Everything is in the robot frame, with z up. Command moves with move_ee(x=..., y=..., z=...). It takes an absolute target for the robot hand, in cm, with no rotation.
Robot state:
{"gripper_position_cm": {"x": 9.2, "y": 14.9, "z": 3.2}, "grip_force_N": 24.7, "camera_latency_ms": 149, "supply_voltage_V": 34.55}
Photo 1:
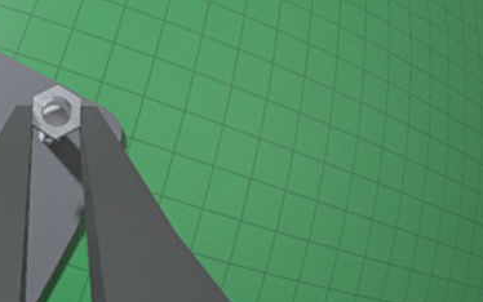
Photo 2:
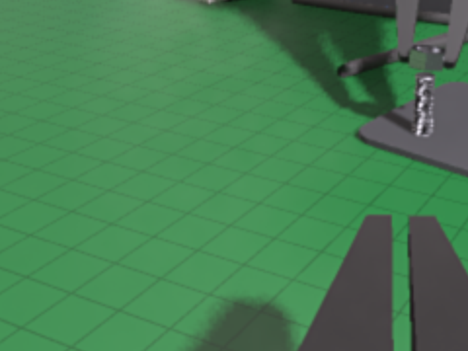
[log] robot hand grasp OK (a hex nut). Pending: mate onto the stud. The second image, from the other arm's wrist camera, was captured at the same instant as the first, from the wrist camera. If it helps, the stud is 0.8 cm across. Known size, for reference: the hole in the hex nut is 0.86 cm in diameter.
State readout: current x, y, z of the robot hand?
{"x": 9.2, "y": 14.9, "z": 3.2}

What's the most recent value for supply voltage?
34.55 V
